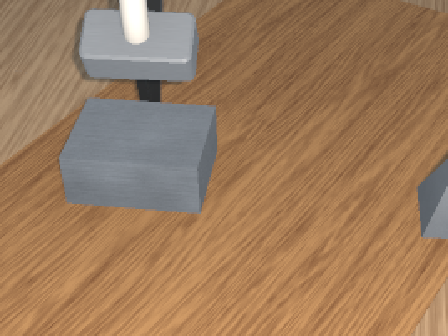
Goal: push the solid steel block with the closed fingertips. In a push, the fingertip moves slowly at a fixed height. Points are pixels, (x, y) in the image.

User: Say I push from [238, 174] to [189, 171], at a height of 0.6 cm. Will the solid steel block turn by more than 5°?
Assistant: No
